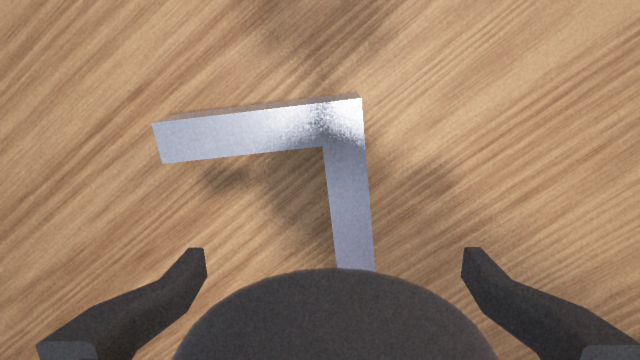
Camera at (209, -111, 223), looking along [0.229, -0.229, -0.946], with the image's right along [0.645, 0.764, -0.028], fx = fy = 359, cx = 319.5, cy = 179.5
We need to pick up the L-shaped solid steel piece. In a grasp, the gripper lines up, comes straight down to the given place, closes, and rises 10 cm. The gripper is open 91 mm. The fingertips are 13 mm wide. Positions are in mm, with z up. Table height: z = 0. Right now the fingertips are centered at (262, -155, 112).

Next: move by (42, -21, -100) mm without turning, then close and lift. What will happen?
It swings in the fingers, since they grip too far from its center of mass.

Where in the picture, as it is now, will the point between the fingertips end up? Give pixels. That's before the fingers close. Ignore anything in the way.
(347, 241)

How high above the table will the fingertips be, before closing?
13 mm
